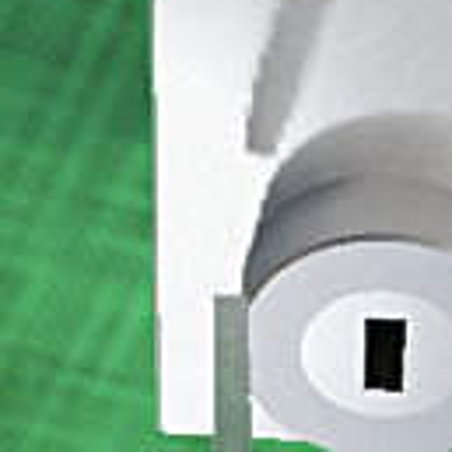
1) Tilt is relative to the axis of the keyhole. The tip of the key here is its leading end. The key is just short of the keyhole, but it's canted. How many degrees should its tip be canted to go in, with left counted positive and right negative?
-6°

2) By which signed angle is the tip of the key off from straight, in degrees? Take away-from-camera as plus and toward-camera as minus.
+6°

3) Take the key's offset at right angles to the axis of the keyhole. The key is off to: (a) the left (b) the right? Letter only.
a

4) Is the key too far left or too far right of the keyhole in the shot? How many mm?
Left, 12 mm

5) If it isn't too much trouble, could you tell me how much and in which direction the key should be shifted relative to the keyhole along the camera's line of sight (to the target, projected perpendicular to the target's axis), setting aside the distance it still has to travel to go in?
5 mm away from the camera
